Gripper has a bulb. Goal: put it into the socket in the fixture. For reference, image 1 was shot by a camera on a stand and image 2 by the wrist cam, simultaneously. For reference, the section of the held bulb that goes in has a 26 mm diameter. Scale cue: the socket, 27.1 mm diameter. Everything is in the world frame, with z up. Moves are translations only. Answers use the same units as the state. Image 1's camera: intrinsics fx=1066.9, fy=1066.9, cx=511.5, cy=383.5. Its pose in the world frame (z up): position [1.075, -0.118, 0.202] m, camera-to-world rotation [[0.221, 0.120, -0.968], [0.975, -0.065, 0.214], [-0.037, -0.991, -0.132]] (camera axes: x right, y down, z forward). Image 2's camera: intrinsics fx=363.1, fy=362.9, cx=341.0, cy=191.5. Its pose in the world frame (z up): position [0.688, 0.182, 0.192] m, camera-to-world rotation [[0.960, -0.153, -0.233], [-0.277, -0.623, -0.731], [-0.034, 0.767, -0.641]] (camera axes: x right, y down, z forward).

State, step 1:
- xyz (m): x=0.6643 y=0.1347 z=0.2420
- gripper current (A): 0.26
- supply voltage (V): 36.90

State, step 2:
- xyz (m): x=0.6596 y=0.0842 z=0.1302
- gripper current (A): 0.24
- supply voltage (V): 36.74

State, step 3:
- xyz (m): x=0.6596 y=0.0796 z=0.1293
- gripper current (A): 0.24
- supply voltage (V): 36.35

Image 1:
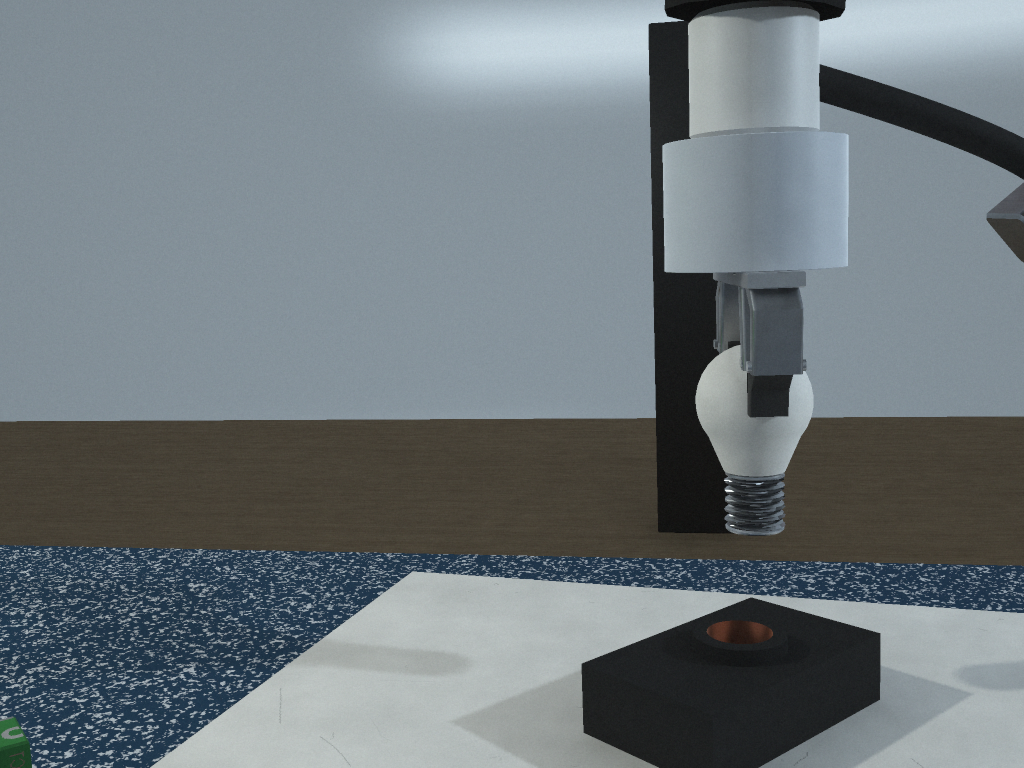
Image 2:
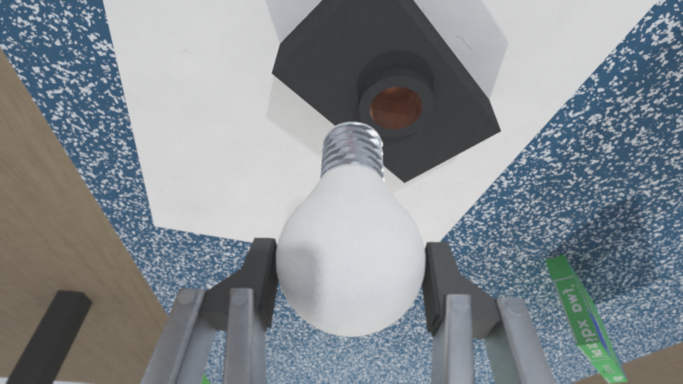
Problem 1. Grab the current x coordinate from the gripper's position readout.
0.6596 m
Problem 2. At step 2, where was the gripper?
x=0.6596 y=0.0842 z=0.1302
